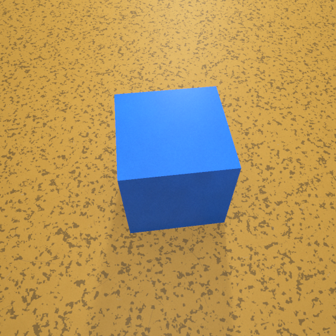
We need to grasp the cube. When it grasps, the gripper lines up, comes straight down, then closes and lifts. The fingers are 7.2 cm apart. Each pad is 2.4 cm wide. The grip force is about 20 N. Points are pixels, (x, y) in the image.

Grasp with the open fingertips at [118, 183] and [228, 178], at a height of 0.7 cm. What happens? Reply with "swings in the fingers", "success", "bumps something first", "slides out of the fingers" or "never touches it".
success
